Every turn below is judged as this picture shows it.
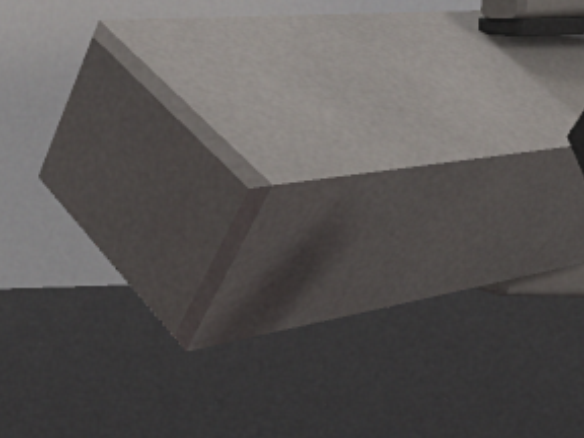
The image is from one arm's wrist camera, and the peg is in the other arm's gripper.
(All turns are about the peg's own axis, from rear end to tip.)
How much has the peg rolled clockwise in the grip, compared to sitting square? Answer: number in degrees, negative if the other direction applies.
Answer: 29.2
